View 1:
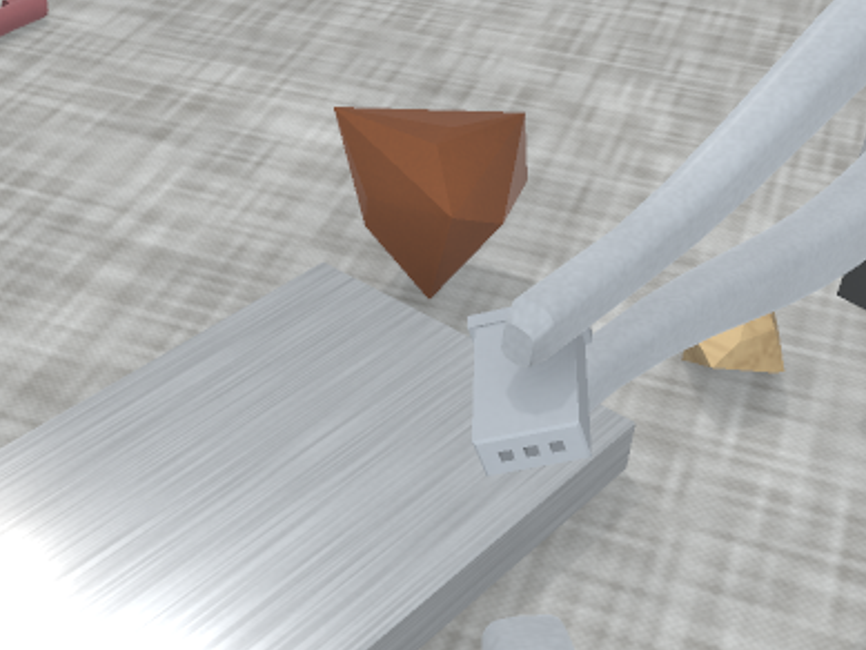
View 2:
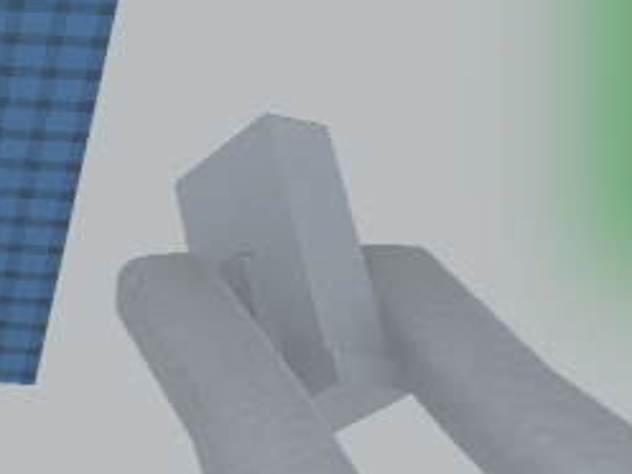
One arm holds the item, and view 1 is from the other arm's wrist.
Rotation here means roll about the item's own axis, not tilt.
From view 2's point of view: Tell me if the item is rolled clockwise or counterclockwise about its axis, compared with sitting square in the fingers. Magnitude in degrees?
clockwise, 21.8 degrees

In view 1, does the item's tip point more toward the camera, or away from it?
toward

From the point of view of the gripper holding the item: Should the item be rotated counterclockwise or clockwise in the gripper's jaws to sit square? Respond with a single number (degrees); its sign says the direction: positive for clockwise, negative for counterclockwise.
-21.8
